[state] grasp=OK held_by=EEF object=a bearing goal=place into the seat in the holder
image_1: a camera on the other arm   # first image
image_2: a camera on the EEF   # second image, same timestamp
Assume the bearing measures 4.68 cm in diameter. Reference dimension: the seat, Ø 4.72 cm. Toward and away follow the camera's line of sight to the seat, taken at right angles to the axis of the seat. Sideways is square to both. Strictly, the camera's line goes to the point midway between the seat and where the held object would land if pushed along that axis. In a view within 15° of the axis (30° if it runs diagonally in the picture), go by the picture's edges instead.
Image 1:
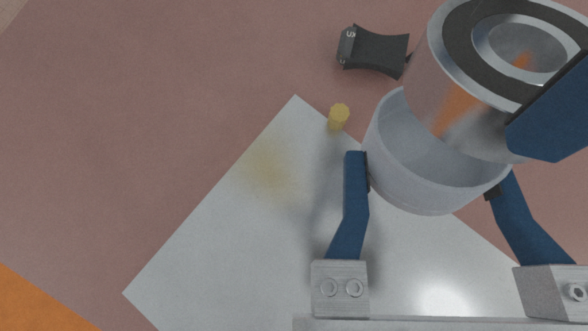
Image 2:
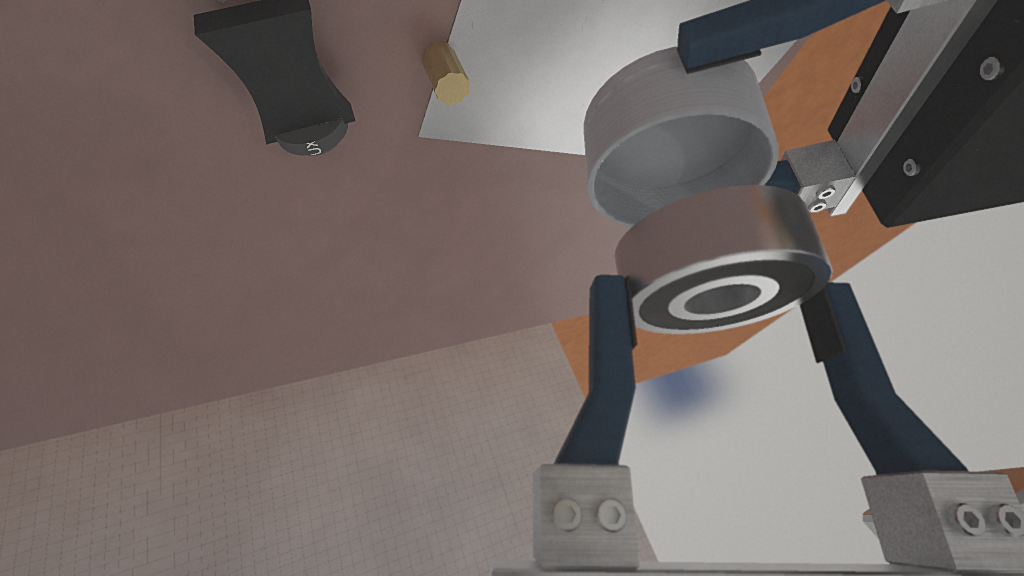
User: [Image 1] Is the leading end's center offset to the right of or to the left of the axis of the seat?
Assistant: Right
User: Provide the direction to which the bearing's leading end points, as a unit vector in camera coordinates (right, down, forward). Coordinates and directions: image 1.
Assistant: [-0.01, 0.46, 0.89]
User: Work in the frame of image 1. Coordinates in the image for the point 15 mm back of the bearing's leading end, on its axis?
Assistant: [522, 51]
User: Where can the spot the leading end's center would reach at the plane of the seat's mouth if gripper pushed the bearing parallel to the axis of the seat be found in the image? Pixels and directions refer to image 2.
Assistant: [692, 177]
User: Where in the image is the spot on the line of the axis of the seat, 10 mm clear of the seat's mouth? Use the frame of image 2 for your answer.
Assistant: [683, 209]
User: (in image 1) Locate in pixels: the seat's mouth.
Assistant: [441, 129]
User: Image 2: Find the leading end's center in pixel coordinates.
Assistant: [705, 242]
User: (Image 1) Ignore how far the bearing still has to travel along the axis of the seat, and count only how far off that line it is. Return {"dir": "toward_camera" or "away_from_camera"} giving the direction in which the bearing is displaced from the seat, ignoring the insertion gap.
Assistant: {"dir": "toward_camera"}
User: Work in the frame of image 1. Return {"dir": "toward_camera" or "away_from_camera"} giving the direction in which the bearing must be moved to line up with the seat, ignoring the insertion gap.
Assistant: {"dir": "away_from_camera"}
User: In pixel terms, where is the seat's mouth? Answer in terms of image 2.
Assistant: [678, 180]
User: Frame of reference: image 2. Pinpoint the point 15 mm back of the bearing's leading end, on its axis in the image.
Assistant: [720, 294]
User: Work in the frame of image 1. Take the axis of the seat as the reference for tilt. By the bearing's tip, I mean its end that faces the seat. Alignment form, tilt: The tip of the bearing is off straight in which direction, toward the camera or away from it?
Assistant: The tip is off straight by 3° away from the camera.
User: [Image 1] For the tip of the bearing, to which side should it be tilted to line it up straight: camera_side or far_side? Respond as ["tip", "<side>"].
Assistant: ["tip", "camera_side"]
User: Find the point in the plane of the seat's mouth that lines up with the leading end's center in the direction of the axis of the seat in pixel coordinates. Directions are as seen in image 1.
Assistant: [445, 138]
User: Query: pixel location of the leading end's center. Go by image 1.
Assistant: [483, 94]
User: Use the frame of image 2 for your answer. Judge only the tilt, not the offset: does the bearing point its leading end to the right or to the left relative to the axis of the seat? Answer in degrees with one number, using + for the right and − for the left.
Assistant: -4
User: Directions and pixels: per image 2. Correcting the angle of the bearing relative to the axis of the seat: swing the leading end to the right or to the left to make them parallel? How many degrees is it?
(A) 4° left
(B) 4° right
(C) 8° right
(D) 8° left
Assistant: B
